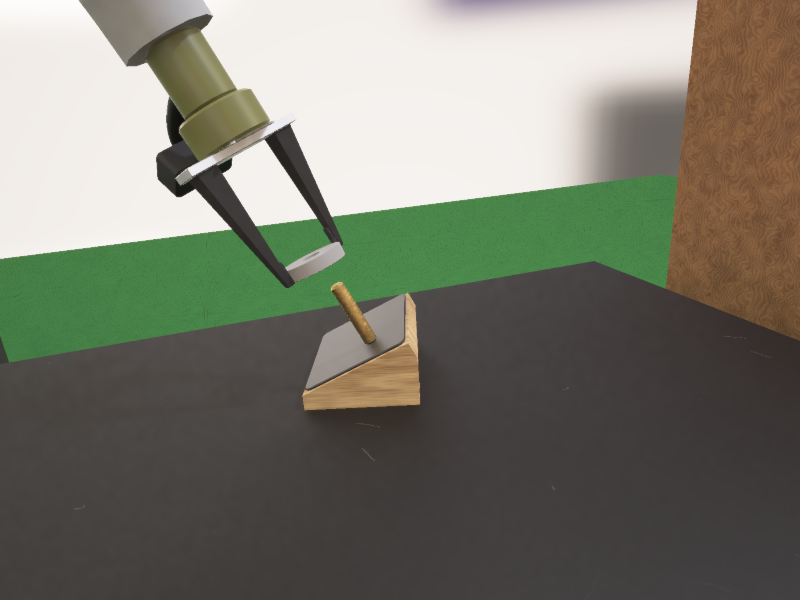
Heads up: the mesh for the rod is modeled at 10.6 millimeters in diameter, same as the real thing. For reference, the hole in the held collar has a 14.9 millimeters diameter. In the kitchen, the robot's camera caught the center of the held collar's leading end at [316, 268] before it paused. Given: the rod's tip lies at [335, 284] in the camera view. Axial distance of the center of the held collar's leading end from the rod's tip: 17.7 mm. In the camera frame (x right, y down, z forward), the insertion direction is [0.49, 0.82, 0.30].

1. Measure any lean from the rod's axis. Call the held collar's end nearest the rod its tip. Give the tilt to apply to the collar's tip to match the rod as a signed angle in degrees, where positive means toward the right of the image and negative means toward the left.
+4°

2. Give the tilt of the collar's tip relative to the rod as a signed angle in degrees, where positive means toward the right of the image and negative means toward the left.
-4°

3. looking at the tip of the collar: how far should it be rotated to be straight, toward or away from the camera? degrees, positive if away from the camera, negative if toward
+3°

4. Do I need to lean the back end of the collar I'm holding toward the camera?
Yes.

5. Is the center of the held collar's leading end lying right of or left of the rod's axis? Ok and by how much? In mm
6 mm left

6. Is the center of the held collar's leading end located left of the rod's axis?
Yes
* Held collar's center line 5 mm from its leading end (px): [313, 262]
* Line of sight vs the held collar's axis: 83 degrees
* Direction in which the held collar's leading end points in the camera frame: [0.43, 0.87, 0.25]
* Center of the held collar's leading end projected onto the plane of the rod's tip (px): [329, 288]
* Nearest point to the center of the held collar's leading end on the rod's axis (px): [323, 264]
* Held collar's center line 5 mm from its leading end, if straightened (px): [313, 262]
